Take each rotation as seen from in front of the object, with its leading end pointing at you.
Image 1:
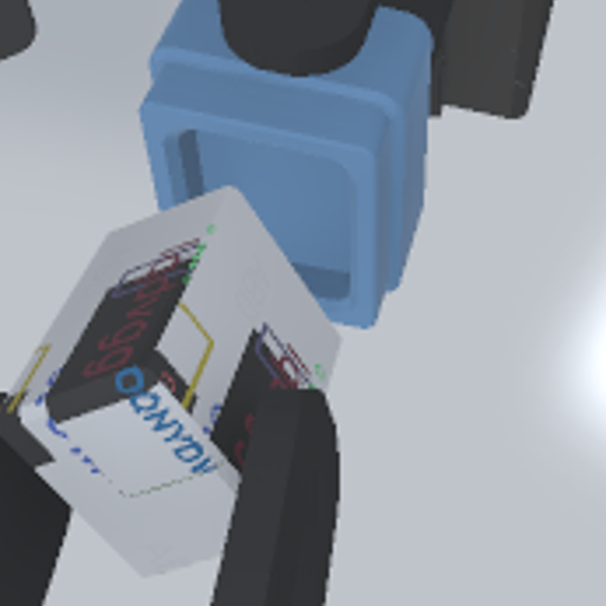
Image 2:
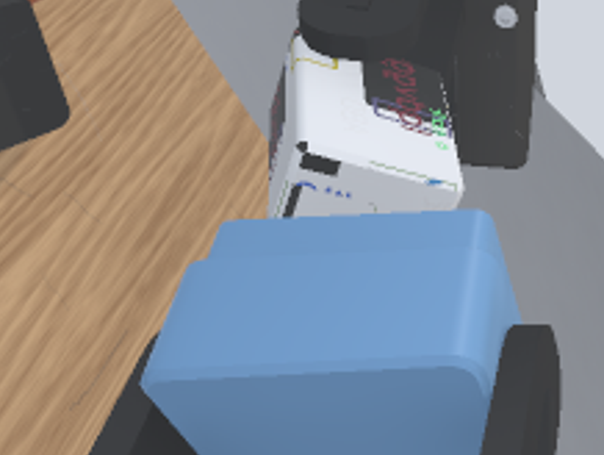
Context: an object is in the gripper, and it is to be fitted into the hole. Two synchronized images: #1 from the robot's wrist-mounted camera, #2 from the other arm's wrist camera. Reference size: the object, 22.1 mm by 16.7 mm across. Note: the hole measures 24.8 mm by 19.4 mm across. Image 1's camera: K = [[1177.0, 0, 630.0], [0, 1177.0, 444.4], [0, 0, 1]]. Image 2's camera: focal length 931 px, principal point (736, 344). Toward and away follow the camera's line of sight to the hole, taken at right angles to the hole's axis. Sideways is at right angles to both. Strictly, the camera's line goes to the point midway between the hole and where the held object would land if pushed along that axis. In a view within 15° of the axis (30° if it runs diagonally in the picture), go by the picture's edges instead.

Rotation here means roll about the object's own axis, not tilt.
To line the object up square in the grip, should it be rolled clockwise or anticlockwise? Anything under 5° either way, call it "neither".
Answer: anticlockwise

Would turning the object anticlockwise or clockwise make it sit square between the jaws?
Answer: anticlockwise
